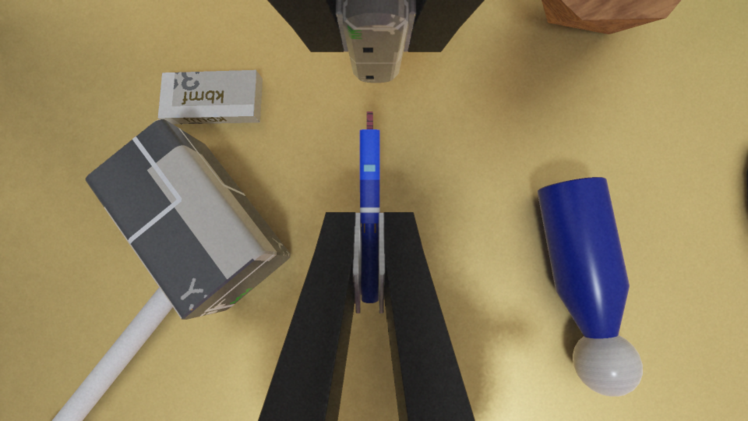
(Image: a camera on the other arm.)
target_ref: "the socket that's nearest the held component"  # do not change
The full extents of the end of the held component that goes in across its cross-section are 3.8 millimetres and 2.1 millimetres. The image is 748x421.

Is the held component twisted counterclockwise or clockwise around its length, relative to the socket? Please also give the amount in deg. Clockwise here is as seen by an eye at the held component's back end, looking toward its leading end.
Can't tell exactly from this view: probably between 9° clockwise and 33° counterclockwise. A closer look or another angle would help.

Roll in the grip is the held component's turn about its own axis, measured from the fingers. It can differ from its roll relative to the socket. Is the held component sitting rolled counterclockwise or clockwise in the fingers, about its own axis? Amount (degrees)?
Unclear from this view: somewhere between 6° clockwise and 35° counterclockwise. I'd look again from closer, or from another side.
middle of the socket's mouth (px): (369, 77)
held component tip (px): (369, 112)
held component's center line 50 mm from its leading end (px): (369, 261)
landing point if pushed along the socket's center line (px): (369, 77)
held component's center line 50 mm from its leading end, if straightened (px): (369, 261)
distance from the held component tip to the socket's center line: 0 mm
